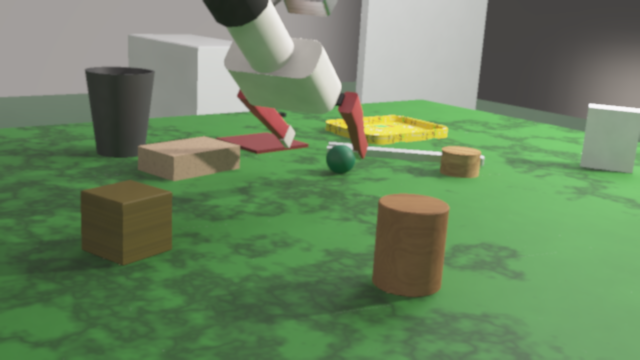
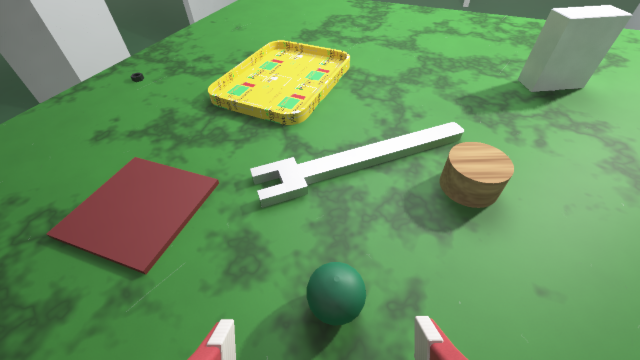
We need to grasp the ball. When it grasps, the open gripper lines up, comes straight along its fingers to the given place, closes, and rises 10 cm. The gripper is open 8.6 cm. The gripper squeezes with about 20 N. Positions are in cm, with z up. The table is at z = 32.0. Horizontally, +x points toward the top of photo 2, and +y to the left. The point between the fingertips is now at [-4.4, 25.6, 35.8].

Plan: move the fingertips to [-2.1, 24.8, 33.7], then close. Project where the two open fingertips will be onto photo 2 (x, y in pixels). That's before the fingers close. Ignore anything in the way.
[264, 307] and [411, 305]

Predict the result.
It's held firmly, and lifts cleanly.

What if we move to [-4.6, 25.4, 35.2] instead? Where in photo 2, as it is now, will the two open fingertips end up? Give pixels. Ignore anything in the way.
[240, 347] and [415, 344]
